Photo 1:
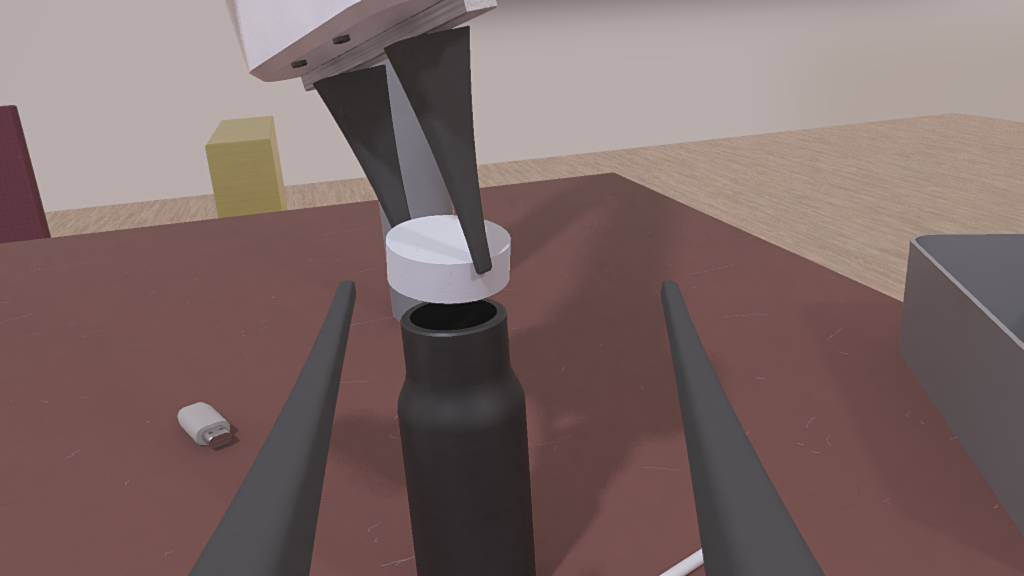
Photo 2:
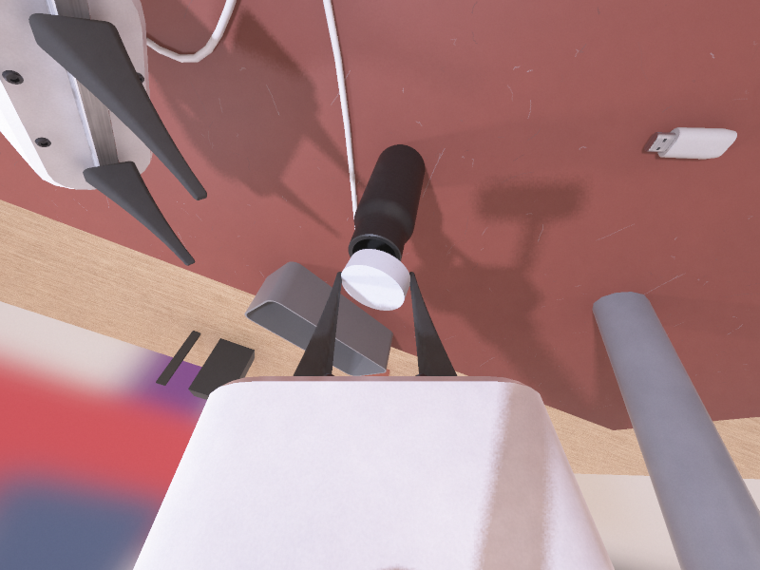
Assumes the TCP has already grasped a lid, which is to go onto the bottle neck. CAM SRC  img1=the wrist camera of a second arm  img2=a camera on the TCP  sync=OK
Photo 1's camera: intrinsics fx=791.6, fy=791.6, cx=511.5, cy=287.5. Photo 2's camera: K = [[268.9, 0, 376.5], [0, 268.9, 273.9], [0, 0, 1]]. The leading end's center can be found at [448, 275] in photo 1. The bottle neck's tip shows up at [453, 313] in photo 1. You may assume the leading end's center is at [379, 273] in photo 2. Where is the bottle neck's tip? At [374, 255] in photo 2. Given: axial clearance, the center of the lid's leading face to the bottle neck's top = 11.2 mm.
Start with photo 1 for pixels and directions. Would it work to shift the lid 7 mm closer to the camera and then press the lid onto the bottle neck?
Not yet. Swing the lid's back end 4° left and 8° farther from the camera, pivoting on its leading end. Then make that move, and guide it straight on.
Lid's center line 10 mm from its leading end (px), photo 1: [448, 248]
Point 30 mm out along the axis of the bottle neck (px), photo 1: [445, 226]
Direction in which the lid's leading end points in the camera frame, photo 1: [-0.03, 0.89, 0.45]
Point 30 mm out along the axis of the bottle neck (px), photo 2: [363, 292]
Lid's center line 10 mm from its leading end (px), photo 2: [373, 284]
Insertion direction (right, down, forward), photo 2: [0.21, -0.75, 0.63]
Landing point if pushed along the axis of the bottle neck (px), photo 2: [383, 260]
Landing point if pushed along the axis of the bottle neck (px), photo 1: [451, 306]
